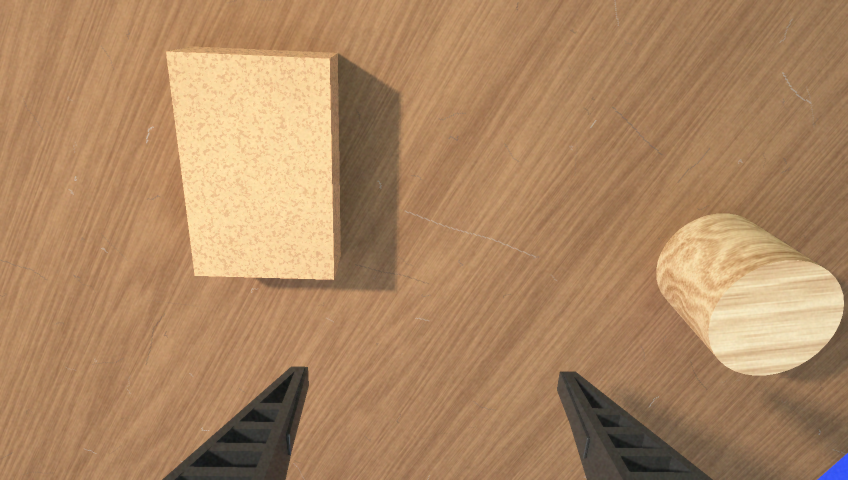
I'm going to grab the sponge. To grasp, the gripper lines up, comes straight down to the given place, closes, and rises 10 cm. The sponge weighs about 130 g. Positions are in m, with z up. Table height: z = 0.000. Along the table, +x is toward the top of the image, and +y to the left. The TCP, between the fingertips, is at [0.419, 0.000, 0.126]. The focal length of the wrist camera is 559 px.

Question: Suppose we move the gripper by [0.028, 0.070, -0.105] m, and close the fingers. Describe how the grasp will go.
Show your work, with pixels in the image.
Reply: Open fingertips: [178, 171] and [341, 176]
Their height above the table: 0.021 m
Way in: clear.
The fingers overlap it by 0.006 m from their tips.
Width at the pads: 0.061 m
Once gripped, the pads press on it head-on.
Weight: about 130 g
Center of mass: [264, 166], 0.001 m horizontally from the middle of where it's gripped
The pads can hold that.
Answer: It's held firmly, and lifts cleanly.
